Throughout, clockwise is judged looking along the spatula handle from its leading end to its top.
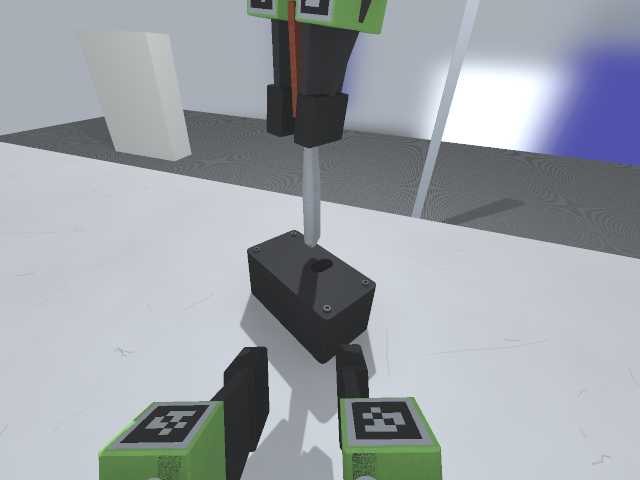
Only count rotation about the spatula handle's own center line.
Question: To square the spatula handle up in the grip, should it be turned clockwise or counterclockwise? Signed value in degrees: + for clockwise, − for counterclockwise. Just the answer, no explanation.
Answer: -15.9
